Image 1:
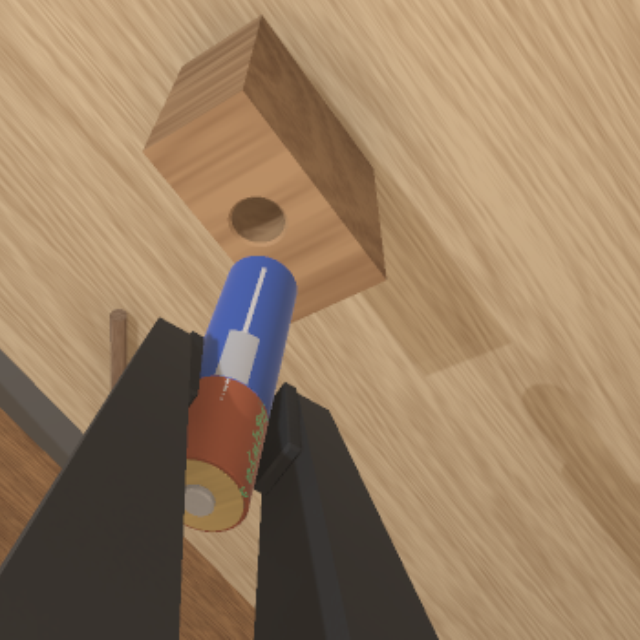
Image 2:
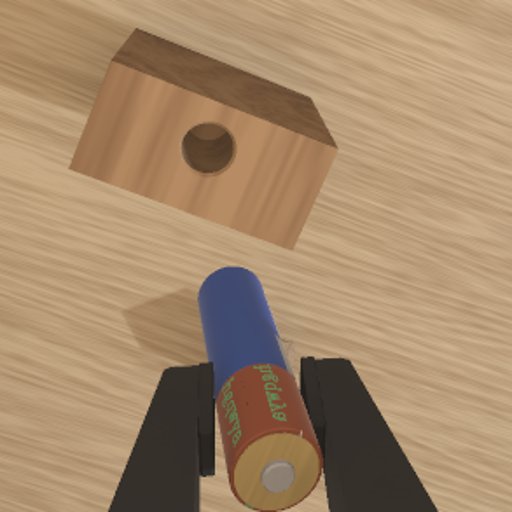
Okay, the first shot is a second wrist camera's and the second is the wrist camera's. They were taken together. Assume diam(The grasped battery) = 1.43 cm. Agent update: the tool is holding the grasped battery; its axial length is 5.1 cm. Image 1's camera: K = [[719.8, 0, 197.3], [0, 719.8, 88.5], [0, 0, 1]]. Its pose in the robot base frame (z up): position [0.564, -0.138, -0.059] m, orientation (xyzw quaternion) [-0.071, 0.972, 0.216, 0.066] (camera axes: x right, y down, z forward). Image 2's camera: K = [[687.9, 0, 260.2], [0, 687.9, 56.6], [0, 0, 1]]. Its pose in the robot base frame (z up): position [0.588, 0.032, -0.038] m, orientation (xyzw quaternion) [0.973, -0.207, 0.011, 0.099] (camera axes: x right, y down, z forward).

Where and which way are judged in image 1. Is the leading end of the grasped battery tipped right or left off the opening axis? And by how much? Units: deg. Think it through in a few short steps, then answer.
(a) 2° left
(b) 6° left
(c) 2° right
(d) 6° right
Leading end at (262, 285)
50 mm back along its center line: (198, 496)
If it were straight, that would be at (234, 518)
The difference has a component of 38.2 px left
At about 7.19 px/mm, that's 38.2 / 7.19 = 5.3 mm
Its tail end leans asin(5.3 / 50) = 6° that way, so its leading end points right
=> d
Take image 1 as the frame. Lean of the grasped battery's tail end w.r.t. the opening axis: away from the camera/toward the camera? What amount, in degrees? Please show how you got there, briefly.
Leading end at (262, 285)
50 mm back along its center line: (198, 496)
If it were straight, that would be at (234, 518)
The difference has a component of 12.4 px toward the camera
At about 4.72 px/mm, that's 12.4 / 4.72 = 2.6 mm
Its tail end leans asin(2.6 / 50) = 3° that way, so its leading end points away from the camera
=> 3° toward
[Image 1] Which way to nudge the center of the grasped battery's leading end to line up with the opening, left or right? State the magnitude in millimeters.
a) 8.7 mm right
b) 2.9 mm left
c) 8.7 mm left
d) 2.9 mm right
b
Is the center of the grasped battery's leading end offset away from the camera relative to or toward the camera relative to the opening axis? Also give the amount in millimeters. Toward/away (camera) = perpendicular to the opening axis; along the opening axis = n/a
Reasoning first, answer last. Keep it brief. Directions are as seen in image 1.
Image 1: leading end at (262, 285), opening at (257, 222)
Image 2: leading end at (230, 295), opening at (207, 149)
Let g be the gap along the axis, d the offset away from image 1's camera, and s the offset to the right in image 1
s ≈ 2.9 mm
In image 1 it looks 12.2 mm out along the axis: 0.57 g + 0.82 d - 0.01 s = 12.2
In image 2 it looks 31.4 mm out along the axis: 0.32 g - 0.83 d + 0.46 s = 31.4
Solving: g = 47.3 mm, d = -18.0 mm
=> 18.0 mm toward
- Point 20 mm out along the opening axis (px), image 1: (251, 268)
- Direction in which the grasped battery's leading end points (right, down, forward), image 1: [0.26, -0.35, 0.90]
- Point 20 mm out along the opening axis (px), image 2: (206, 174)
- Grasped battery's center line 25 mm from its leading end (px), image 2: (249, 367)
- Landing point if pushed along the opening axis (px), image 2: (227, 208)
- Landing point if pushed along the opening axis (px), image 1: (276, 166)
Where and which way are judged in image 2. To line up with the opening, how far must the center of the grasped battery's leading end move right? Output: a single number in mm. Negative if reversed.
-5.5
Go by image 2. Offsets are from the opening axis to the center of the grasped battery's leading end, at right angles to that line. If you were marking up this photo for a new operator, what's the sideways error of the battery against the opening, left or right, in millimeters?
Right, 5.5 mm
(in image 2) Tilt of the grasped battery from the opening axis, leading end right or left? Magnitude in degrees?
7° left
